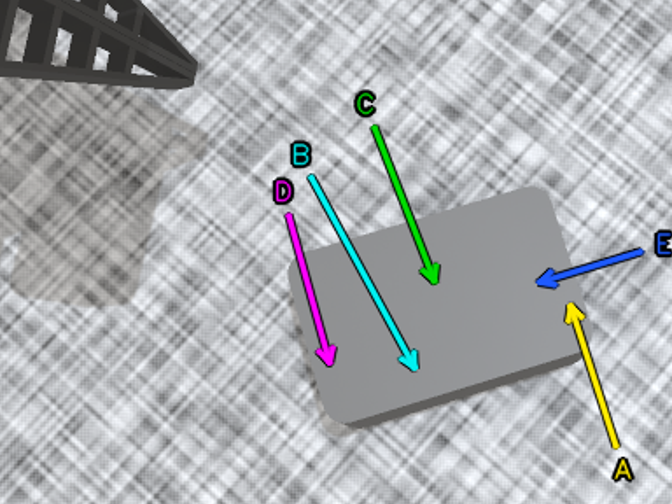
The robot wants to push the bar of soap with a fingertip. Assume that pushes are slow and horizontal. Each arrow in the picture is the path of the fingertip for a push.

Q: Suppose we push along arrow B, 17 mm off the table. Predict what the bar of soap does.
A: It slides, and turns counterclockwise by about 40° (seen from above).
